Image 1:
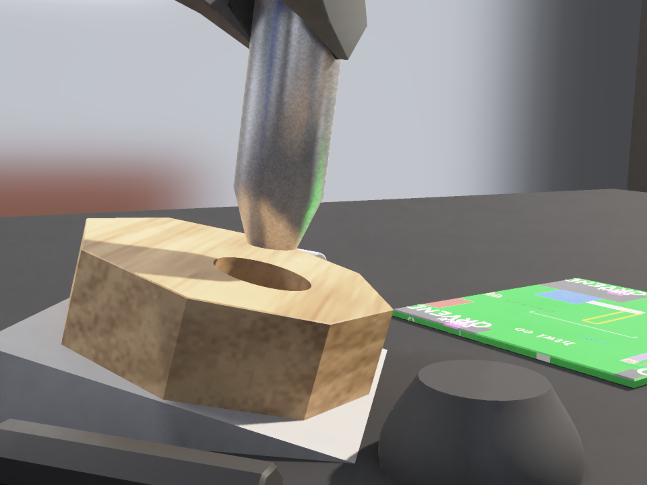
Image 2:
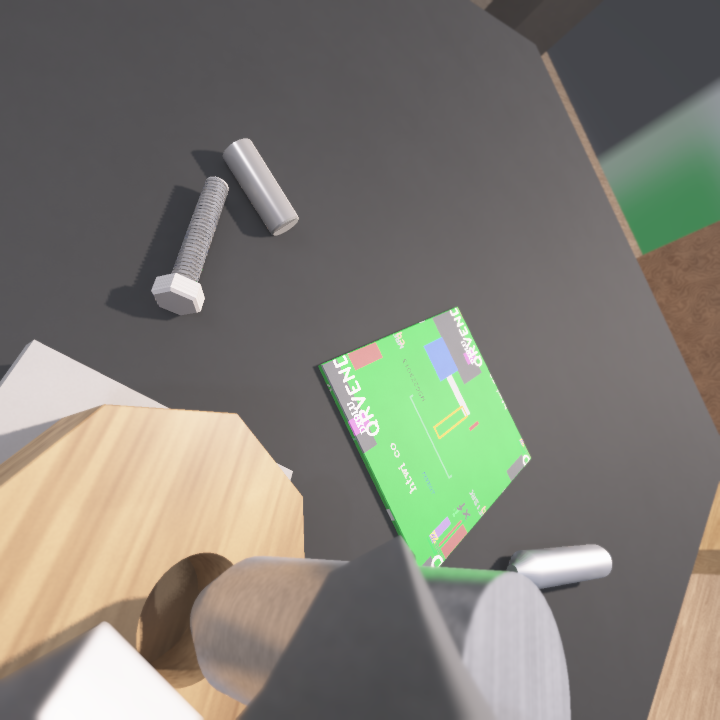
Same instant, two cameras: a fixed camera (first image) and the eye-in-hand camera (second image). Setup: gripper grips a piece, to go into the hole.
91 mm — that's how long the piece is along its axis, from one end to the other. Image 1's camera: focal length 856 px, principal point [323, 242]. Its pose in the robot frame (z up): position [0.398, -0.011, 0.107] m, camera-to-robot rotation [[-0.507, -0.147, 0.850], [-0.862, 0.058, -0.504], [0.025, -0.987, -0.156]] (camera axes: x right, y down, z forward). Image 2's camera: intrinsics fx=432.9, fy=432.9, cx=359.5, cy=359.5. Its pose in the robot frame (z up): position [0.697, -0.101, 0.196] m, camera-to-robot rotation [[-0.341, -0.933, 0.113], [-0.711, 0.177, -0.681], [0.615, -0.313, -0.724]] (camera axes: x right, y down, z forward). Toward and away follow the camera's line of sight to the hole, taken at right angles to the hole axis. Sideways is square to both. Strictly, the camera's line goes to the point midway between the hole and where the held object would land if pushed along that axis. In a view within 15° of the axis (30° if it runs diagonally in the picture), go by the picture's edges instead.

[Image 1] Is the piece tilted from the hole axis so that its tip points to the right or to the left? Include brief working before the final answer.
Tip at [271, 244]
50 mm back along its center line: [289, 98]
If it were straight, that would be at [308, 102]
The difference has a component of 19.0 px to the left
At about 3.0 px/mm, that's 19.0 / 3.0 = 6.3 mm
Its tail end leans asin(6.3 / 50) = 7° that way, so its tip points to the right
=> Right
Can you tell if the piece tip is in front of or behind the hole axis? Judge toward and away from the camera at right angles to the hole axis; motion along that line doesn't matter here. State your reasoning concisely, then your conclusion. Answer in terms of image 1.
Image 1: tip at [271, 244], hole at [262, 273]
Image 2: tip at [219, 612], hole at [196, 616]
Let g be the gap along the axis, d the offset away from image 1's camera, and s the offset to the right in image 1
s ≈ 0.6 mm
In image 1 it looks 10.3 mm out along the axis: 0.97 g + 0.24 d = 10.3
In image 2 it looks -2.3 mm across the axis (down is positive): -0.97 d - 0.23 s = -2.3
Solving: g = 10.1 mm, d = 2.2 mm
=> Behind
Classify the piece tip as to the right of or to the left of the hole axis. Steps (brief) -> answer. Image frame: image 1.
Tip at [271, 244], hole at [262, 273]
Gap along the axis ≈ 10.0 mm
Pushed straight in, it lands at [264, 272]
Its miss has a component of 1.8 px to the right
Scale that way ≈ 2.9 px/mm
Offset = 1.8 / 2.9 = 0.6 mm
=> Right
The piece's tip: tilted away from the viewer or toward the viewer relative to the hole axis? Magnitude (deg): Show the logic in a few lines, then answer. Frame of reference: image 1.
If it were straight, the piece would be seen about 78° from end-on
It's seen about 80° from end-on
Its tail end leans 80 - 78 = 2° away from the viewer, so its tip points toward the viewer
=> Toward, 2°
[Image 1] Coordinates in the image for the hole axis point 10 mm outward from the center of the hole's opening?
[269, 245]
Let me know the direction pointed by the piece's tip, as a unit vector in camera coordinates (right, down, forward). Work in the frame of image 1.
[-0.13, 0.98, 0.17]
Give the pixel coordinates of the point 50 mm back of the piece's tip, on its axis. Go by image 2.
[335, 642]
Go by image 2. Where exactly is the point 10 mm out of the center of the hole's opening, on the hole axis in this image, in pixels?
[216, 622]
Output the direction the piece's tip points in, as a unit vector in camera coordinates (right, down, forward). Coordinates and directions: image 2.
[-0.69, 0.27, 0.67]
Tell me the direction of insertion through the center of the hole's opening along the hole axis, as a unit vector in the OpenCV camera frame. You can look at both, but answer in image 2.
[-0.78, 0.20, 0.60]
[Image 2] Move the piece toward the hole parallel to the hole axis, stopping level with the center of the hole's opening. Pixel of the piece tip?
[200, 607]
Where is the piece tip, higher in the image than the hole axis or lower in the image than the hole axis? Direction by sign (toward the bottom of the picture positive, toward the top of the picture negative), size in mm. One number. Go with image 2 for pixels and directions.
-2.3
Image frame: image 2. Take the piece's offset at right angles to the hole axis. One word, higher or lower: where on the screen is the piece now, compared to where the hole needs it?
higher
